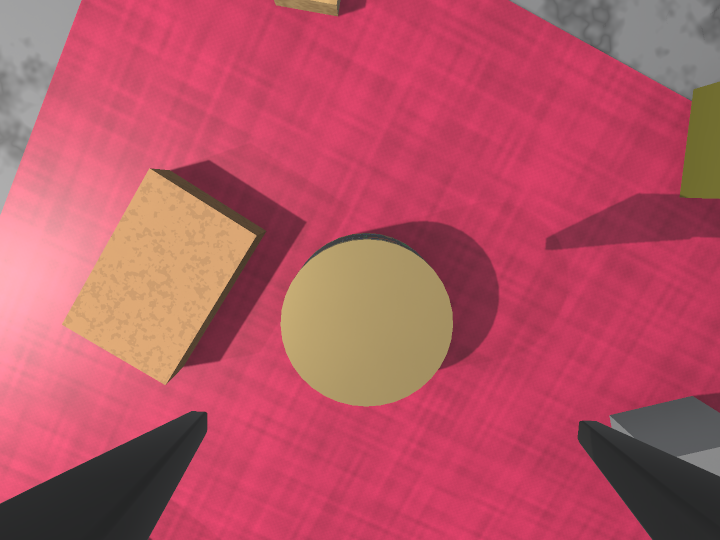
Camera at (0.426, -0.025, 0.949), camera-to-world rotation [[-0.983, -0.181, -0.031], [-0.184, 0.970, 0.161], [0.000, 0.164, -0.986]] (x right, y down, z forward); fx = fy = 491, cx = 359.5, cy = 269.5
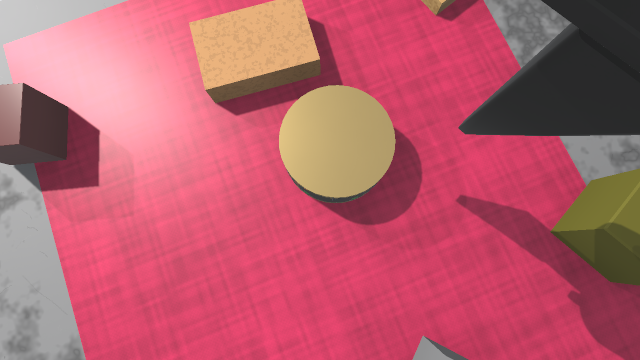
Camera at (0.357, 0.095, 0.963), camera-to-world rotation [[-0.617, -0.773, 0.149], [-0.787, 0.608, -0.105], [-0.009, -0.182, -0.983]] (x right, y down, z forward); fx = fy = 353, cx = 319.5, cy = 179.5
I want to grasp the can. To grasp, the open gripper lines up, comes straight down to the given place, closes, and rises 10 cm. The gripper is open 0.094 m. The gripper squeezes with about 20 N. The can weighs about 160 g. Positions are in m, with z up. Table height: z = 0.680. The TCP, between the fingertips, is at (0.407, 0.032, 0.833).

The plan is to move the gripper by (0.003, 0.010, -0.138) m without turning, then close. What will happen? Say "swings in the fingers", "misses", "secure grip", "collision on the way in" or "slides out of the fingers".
secure grip

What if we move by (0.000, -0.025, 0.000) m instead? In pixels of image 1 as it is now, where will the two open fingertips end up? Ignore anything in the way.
(221, 327) and (604, 337)

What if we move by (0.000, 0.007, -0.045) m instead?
(245, 377) and (516, 383)

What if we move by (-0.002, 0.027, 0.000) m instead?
(200, 517) and (558, 525)

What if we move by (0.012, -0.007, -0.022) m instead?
(191, 358) and (510, 366)

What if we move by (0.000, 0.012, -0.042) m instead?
(240, 396) and (515, 403)

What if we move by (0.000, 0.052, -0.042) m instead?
(224, 500) and (488, 506)

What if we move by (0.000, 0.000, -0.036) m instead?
(241, 369) and (529, 376)

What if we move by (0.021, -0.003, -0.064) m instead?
(205, 325) and (452, 331)
